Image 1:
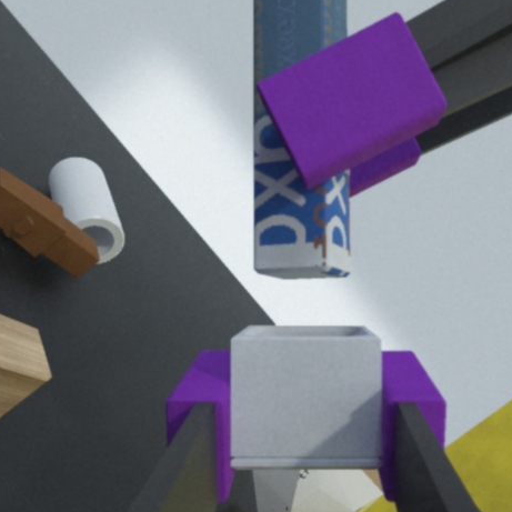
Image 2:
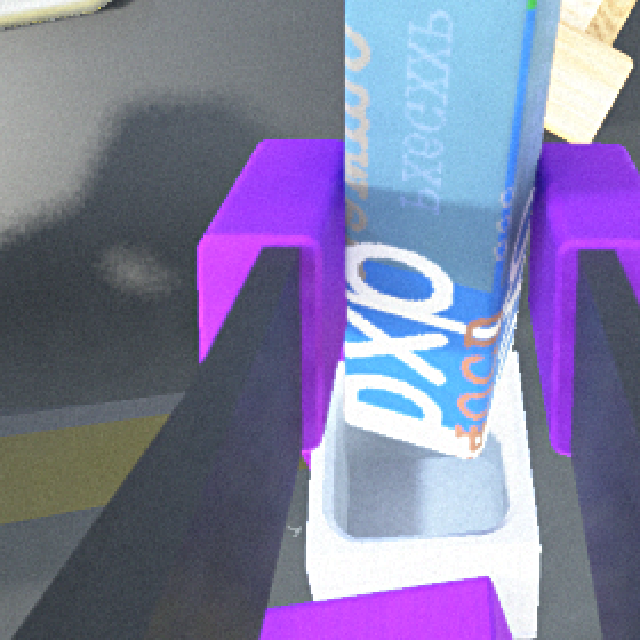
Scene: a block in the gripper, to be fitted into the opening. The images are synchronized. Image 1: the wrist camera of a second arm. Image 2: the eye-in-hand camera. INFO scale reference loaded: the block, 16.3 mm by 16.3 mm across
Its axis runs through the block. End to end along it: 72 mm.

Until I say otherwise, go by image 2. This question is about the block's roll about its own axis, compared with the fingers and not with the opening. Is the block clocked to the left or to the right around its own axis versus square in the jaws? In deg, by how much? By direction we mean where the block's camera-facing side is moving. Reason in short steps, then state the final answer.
Across its tip, its midline runs from (372, 370) to (488, 404)
Square in the fingers, that would run from (368, 384) to (490, 389)
So it's rolled about 16° to the left
Answer: Left, 16°
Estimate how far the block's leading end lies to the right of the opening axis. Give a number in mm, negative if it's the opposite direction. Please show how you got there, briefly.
Tip at (430, 387), opening at (419, 446)
Gap along the axis ≈ 11.1 mm
Pushed straight in, it lands at (433, 440)
Its miss has a component of 14.0 px to the right
Scale that way ≈ 8.04 px/mm
Offset = 14.0 / 8.04 = 1.7 mm
Answer: 1.7
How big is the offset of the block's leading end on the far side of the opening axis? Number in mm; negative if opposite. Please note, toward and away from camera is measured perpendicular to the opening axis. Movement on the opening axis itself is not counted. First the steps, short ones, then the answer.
Image 2: tip at (430, 387), opening at (419, 446)
Image 1: tip at (303, 275), opening at (306, 330)
Let g be the gap along the axis, d the offset away from image 2's camera, and s the offset to the right in image 2
s ≈ 1.7 mm
In image 2 it looks 6.4 mm out along the axis: 0.53 g + 0.85 d - 0.01 s = 6.4
In image 1 it looks 11.3 mm out along the axis: 1.0 g + 0.09 s = 11.3
Solving: g = 11.1 mm, d = 0.6 mm
Answer: 0.6
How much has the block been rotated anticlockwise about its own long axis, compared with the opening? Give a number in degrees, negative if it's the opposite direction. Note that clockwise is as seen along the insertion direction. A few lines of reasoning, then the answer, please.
Across its tip, its midline runs from (372, 370) to (488, 404)
Matched to the opening, that would run from (368, 387) to (490, 386)
So it's rolled about 20° clockwise
Answer: -20
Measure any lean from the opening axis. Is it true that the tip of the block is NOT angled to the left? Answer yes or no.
no
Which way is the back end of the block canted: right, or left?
It's canted right.
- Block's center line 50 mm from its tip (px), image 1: (302, 43)
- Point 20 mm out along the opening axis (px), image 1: (306, 232)
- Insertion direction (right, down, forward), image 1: [0.00, 1.00, 0.01]
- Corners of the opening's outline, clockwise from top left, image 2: (336, 377), (498, 367), (514, 523), (330, 535)
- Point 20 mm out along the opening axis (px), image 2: (412, 346)
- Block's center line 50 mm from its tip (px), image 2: (455, 55)
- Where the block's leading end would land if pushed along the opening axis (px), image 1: (303, 329)
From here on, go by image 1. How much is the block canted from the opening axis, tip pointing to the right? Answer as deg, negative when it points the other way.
0
